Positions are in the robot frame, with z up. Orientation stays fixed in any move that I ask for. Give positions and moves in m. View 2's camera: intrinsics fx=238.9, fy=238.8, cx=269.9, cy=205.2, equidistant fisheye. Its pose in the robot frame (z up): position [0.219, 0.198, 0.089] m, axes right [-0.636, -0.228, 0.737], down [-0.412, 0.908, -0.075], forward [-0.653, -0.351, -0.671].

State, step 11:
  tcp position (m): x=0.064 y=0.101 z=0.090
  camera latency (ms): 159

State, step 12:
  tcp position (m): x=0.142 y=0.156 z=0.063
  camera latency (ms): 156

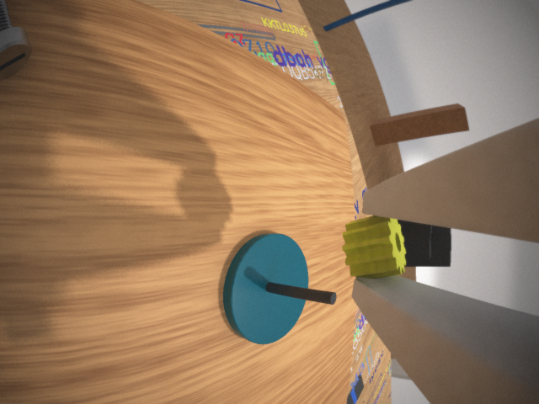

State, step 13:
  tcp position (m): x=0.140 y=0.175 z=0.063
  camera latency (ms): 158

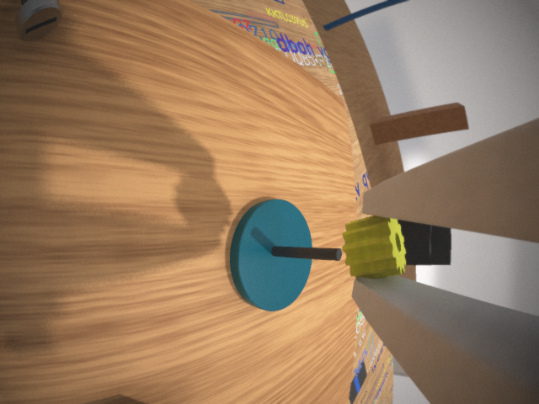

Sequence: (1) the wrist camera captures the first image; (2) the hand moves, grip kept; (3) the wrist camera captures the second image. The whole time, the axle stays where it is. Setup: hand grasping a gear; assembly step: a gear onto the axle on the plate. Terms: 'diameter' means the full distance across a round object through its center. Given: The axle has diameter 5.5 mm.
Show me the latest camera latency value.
158 ms

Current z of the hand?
0.063 m

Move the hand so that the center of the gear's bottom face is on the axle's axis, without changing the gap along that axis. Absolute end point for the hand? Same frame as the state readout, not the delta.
x=0.128 y=0.174 z=0.063

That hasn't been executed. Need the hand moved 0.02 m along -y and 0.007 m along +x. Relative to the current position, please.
x=0.007 y=-0.020 z=0.000
